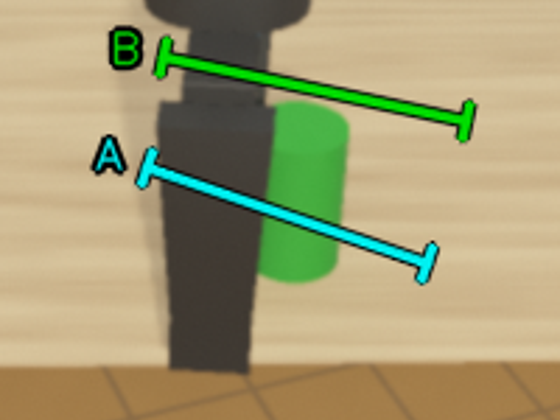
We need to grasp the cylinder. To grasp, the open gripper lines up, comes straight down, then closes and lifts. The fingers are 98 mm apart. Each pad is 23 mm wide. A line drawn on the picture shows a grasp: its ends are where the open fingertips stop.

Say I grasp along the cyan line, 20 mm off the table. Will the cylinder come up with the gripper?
Yes
